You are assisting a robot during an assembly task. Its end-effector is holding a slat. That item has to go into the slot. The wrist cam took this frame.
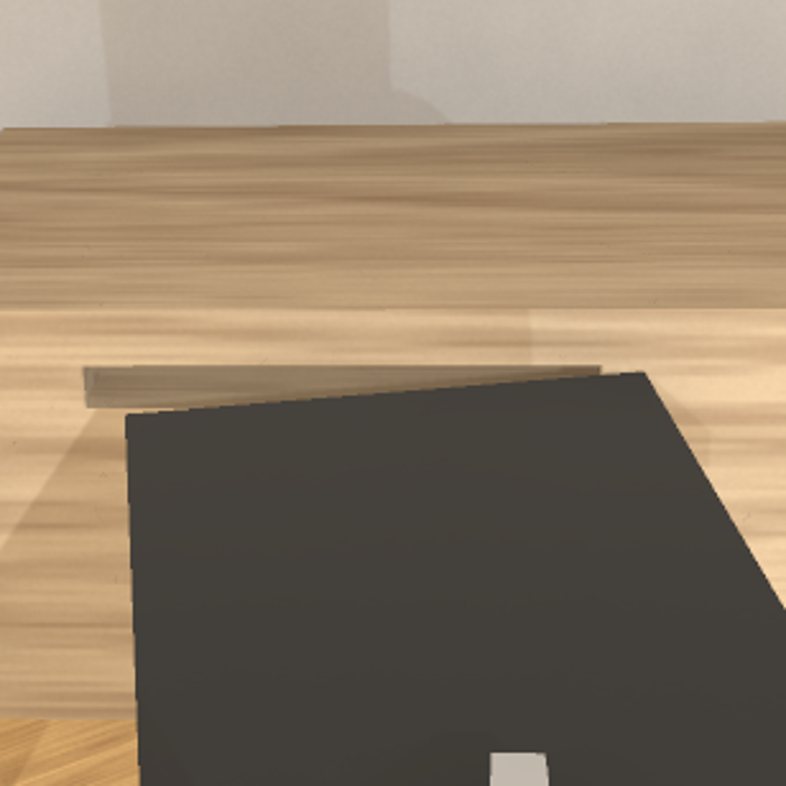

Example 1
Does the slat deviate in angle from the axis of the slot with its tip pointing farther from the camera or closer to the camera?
farther
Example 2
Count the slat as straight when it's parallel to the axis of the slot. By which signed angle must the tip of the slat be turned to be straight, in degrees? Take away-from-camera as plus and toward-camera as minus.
-2°
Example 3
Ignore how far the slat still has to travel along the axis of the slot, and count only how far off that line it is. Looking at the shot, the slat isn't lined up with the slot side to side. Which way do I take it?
Left
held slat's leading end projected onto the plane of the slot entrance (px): (390, 387)
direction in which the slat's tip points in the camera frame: [-0.13, -0.37, 0.92]
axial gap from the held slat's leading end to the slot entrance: 5.5 mm
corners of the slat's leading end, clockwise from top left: (124, 413), (643, 370), (643, 404), (127, 448)
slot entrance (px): (340, 388)
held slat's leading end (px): (388, 408)
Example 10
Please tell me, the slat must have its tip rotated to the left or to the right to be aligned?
To the right.
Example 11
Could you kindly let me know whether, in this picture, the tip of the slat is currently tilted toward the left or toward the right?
The tip is tilted toward the left.
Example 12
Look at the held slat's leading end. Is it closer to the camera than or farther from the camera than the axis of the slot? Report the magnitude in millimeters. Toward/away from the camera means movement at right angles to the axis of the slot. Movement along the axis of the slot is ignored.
closer, 0.9 mm
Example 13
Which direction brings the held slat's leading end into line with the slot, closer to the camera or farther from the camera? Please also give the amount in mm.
farther, 0.9 mm
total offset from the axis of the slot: 5.8 mm
